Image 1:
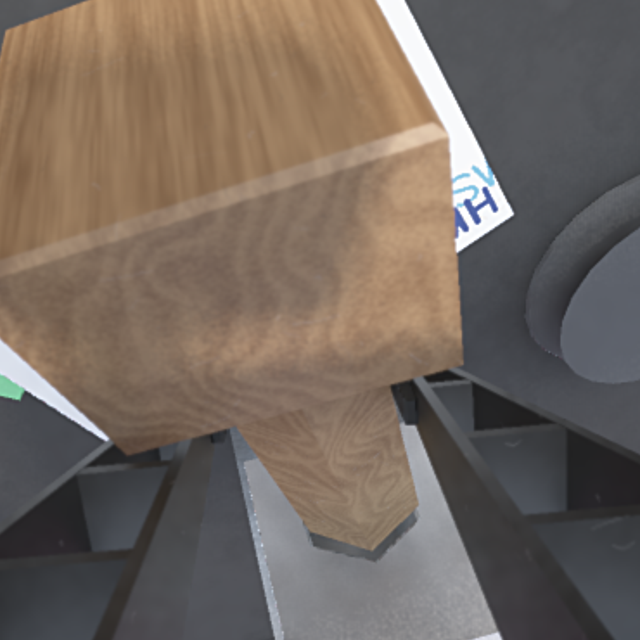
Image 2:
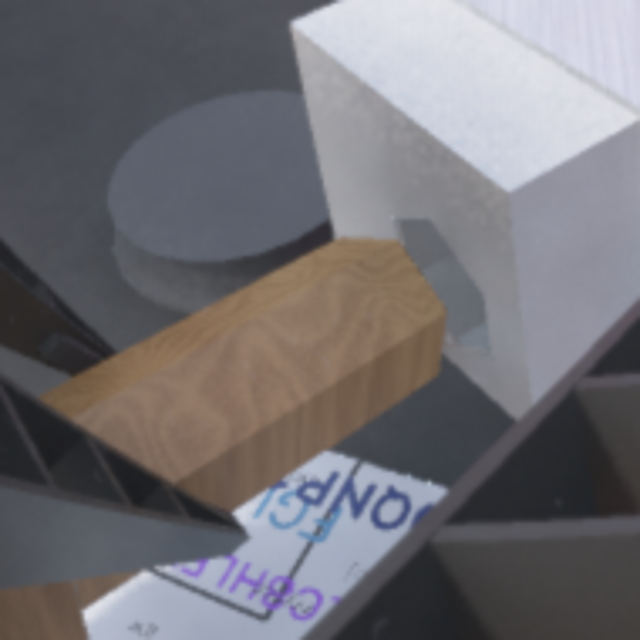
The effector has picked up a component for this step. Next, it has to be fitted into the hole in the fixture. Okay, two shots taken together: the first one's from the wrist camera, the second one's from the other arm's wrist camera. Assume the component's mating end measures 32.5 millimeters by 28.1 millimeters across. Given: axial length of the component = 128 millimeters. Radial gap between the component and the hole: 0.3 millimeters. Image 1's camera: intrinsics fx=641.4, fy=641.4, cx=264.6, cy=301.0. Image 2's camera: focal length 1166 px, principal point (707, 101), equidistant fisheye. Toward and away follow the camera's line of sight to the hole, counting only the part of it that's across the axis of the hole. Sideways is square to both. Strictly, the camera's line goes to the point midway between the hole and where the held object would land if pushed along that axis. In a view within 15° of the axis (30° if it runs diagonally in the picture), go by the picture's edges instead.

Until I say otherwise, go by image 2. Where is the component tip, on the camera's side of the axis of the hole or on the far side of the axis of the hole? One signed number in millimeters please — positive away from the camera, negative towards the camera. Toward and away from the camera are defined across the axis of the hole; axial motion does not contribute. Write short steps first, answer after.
Image 2: leading end at (393, 302), hole at (441, 286)
Image 1: leading end at (357, 489), hole at (355, 504)
Let g be the gap along the axis, d the offset away from image 2's camera, and s the offset downward in image 2
s ≈ -1.9 mm
In image 2 it looks 9.7 mm out along the axis: 0.94 g + 0.35 d = 9.7
In image 1 it looks 3.8 mm out along the axis: 0.56 g + 0.74 d + 0.38 s = 3.8
Solving: g = 11.2 mm, d = -2.4 mm
Answer: -2.4

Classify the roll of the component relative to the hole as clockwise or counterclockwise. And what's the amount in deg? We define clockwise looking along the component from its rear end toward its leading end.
6 deg clockwise

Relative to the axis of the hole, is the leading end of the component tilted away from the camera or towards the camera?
Away
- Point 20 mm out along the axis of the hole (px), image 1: (353, 458)
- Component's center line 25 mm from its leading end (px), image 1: (340, 450)
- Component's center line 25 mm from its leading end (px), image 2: (298, 359)
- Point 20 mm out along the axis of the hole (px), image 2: (359, 335)
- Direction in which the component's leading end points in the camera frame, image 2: [0.51, -0.30, 0.80]
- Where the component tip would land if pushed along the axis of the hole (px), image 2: (440, 275)
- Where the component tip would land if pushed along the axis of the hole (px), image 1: (358, 514)

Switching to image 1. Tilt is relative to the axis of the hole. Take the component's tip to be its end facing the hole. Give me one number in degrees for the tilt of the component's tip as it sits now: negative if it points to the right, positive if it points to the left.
-8°

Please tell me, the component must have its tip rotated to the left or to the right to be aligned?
To the left.
